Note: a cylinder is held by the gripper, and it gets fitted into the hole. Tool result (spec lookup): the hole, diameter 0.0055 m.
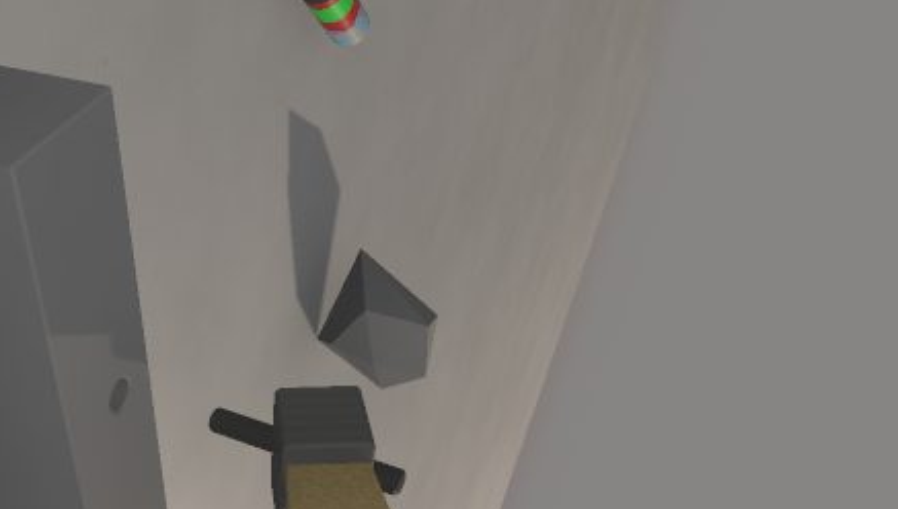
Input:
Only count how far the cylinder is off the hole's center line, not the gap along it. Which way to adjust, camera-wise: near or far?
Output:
Near.

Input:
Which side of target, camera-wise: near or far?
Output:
Far.
